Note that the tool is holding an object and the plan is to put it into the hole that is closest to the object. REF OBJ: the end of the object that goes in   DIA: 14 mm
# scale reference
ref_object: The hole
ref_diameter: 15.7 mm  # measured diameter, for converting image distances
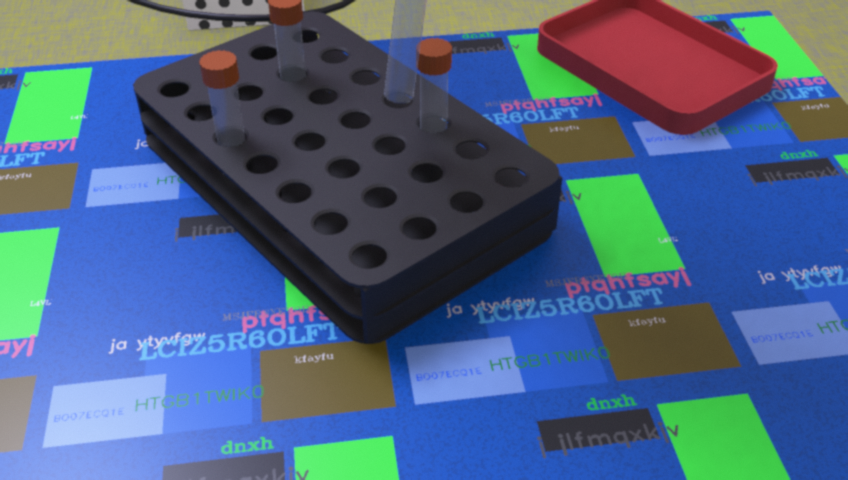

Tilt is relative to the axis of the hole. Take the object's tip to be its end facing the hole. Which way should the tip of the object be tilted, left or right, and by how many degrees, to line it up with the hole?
Right, 7.7 degrees
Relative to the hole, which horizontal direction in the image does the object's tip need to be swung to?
Right
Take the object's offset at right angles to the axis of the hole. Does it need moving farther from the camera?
Yes.
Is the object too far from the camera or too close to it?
Too close to the camera, by 2.4 mm.
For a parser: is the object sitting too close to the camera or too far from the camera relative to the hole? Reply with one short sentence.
It is too close to the camera.
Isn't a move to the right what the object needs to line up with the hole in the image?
No
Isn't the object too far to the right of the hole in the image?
Yes
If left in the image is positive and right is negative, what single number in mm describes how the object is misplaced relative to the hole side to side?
-4.7 mm
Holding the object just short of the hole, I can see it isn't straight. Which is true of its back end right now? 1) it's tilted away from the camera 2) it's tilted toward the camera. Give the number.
1
